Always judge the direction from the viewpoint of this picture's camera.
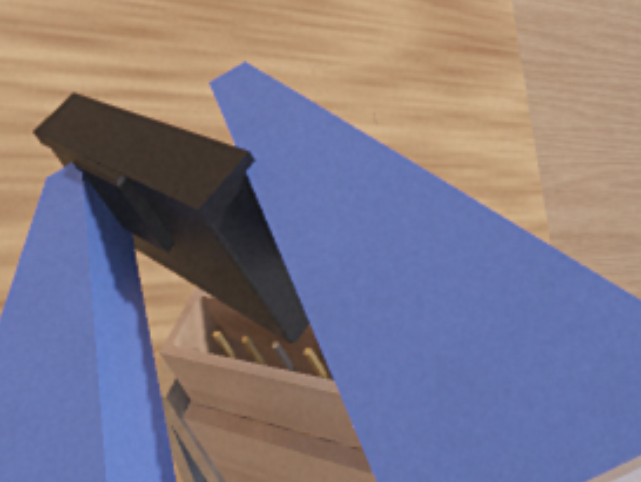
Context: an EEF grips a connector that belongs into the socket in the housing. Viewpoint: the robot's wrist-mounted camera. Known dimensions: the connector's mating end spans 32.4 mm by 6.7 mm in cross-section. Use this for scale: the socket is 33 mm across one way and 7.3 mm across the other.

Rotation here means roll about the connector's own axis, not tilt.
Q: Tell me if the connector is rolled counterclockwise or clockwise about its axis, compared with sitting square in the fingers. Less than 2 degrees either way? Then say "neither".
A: counterclockwise
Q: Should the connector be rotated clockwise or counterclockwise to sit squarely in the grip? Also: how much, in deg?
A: clockwise, 30.9 degrees
